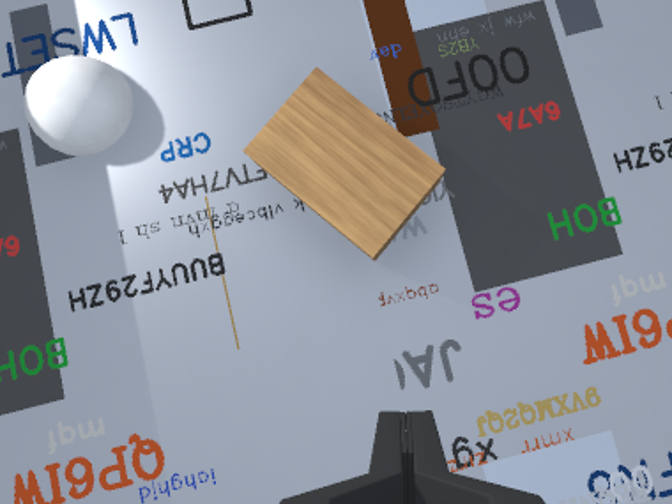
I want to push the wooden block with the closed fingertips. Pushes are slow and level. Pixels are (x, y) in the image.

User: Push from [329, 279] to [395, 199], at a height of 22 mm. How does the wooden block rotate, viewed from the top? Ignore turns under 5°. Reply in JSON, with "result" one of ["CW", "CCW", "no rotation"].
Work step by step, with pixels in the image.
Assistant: In the image, it goes mostly up.
The center of mass is at [346, 167].
The push's line passes right of the center of mass.
Pushing up, right of the center of mass, turns it counterclockwise.
Answer: {"result": "CCW"}
